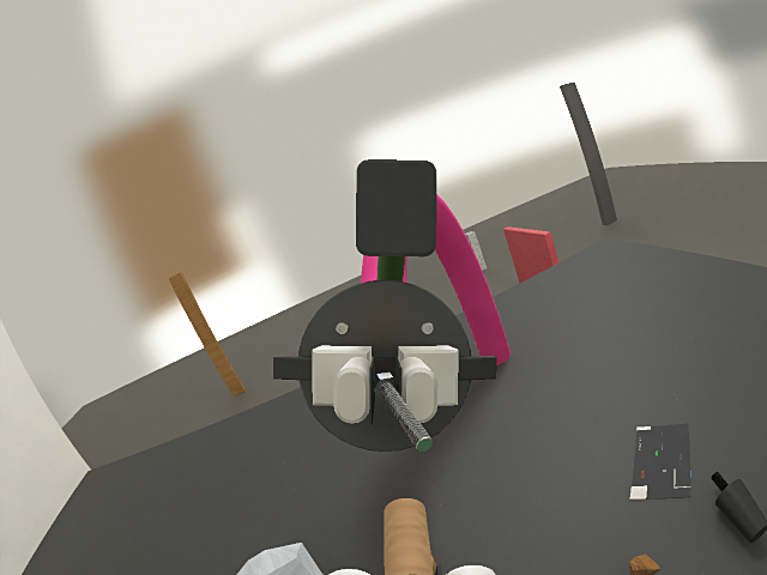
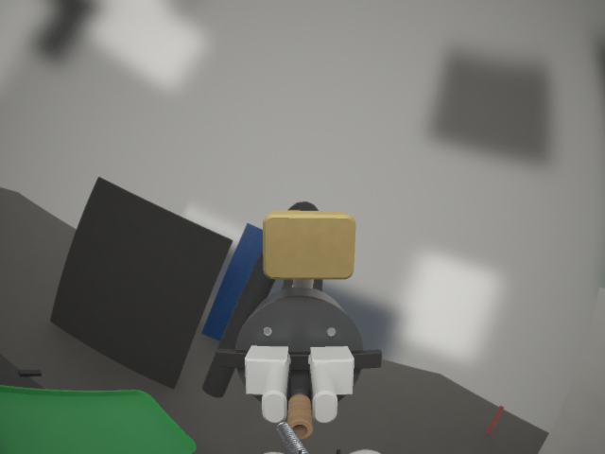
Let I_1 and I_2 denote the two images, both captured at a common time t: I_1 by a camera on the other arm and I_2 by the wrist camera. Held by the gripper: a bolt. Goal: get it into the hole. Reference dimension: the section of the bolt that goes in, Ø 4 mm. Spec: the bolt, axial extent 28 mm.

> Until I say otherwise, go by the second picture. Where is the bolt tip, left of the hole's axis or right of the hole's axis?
Left
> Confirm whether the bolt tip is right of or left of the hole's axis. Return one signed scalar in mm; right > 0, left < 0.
-4.8
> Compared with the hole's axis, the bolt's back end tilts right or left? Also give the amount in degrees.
Right, 18°
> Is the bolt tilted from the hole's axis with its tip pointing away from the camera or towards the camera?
Away
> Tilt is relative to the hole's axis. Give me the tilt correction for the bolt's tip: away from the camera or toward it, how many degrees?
Toward the camera, 3°
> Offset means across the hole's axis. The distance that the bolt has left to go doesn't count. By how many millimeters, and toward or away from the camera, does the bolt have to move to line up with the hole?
8.3 mm away from the camera.
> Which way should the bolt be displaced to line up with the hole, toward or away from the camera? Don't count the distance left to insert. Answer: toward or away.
away
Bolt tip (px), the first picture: (424,445)
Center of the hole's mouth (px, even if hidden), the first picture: (404,510)
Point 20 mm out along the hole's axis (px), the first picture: (400,450)
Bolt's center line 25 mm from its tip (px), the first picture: (386,388)
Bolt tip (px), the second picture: (283,427)
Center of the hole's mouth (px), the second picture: (299,430)
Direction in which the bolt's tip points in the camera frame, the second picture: [-0.33, 0.13, 0.94]
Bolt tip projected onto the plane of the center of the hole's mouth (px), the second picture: (284,408)
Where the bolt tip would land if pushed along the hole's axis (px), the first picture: (430,480)
